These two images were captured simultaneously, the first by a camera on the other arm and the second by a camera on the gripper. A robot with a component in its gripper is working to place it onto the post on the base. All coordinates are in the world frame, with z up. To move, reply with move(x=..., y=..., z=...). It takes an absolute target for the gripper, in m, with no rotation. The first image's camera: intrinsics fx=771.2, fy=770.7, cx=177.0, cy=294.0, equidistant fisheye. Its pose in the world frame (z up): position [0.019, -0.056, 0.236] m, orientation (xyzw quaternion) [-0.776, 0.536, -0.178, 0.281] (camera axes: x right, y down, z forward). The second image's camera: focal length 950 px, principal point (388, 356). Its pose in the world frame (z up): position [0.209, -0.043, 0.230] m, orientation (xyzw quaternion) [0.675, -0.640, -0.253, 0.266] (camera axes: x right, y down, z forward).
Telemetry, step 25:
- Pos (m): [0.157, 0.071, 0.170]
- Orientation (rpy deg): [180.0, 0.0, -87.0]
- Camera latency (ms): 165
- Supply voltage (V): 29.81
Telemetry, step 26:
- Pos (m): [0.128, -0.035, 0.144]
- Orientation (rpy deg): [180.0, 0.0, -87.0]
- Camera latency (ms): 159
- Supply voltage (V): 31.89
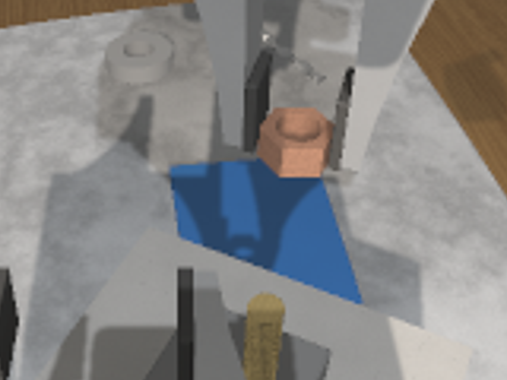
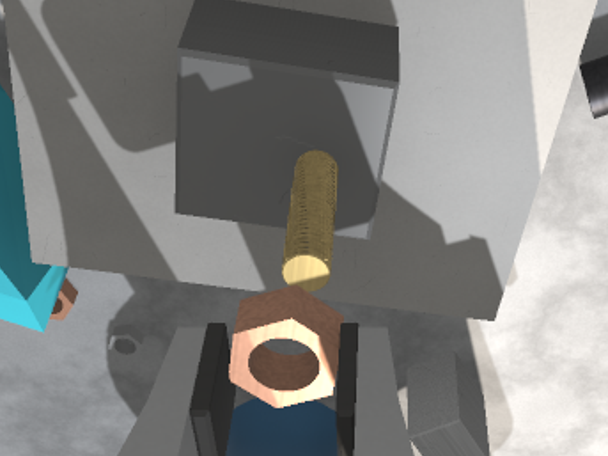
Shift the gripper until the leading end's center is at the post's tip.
move(x=0.114, y=-0.035, z=0.115)
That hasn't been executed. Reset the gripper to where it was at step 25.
move(x=0.157, y=0.071, z=0.170)
